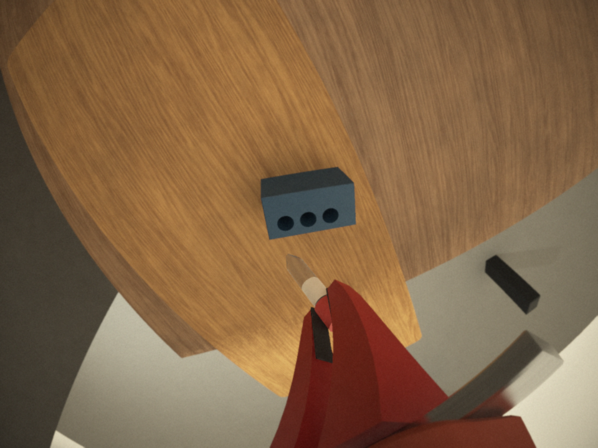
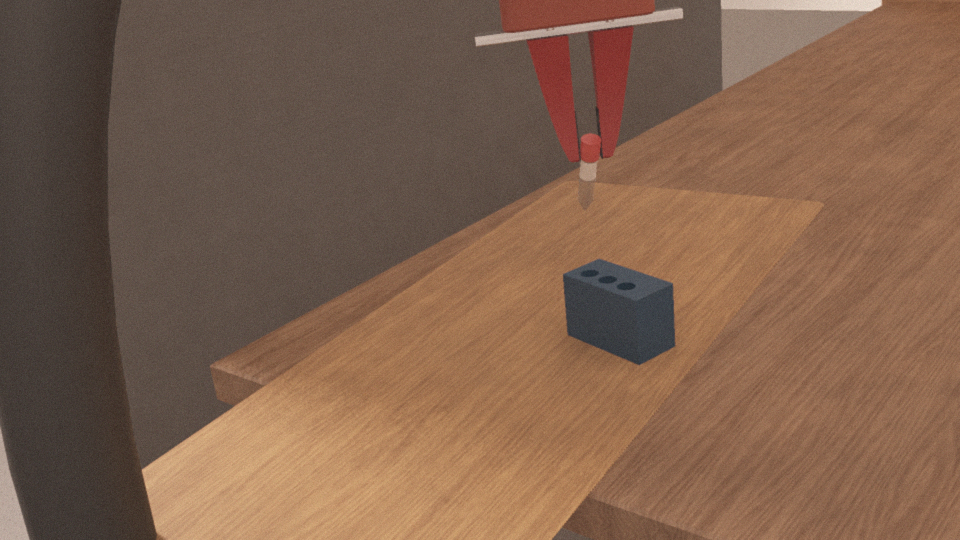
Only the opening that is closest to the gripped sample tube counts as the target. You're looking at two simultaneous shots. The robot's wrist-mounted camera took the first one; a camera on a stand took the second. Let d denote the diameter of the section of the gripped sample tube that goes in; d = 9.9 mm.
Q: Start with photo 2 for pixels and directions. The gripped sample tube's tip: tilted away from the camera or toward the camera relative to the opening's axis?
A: away
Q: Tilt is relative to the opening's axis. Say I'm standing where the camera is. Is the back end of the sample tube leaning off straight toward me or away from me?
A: Toward
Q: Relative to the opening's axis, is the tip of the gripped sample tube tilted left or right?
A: left
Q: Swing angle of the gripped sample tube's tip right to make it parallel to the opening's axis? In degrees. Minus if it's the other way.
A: 7
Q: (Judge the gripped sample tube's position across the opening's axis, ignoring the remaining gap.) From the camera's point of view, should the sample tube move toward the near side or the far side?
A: Toward the near side.
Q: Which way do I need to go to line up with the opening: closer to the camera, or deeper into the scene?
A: Closer to the camera.
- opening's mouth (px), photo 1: (285, 223)
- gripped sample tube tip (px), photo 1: (287, 255)
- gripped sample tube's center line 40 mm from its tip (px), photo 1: (324, 302)
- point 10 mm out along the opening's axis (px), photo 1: (286, 230)
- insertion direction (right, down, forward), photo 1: [-0.13, -0.44, 0.89]
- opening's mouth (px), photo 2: (589, 273)
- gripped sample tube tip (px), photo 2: (584, 209)
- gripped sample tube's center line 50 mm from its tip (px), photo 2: (590, 144)
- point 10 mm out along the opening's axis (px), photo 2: (588, 259)
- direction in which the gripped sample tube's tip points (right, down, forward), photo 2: [-0.01, 0.74, 0.68]
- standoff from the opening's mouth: 43.1 mm
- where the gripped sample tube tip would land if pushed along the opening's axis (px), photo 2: (588, 271)
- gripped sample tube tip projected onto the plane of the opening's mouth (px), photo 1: (282, 222)
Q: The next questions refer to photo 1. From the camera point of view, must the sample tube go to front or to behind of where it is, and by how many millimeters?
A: To behind, 1.4 mm
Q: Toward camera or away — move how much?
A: 1.4 mm away from the camera.
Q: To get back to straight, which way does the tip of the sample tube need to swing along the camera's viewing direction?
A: Away from the camera
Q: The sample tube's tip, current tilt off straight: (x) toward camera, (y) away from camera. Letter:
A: x
